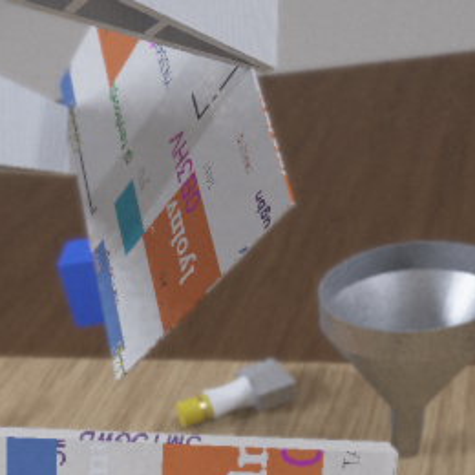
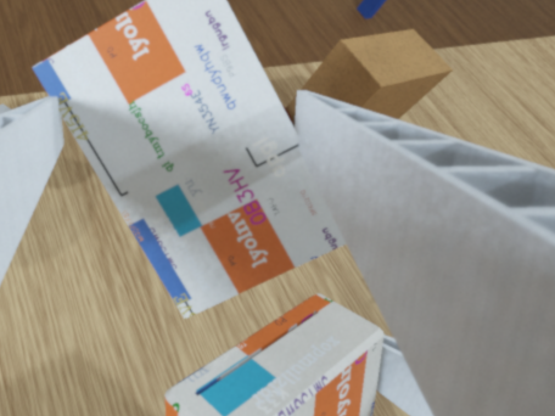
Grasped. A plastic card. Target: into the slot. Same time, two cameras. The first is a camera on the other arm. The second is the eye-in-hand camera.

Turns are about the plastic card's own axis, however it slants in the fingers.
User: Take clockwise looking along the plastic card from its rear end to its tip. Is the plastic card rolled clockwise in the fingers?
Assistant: Yes
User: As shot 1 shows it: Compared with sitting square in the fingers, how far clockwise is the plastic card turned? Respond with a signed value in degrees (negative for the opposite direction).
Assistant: -2
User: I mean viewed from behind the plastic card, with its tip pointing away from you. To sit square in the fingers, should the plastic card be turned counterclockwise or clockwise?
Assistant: Counterclockwise
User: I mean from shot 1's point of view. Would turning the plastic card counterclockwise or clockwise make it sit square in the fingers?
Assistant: Clockwise
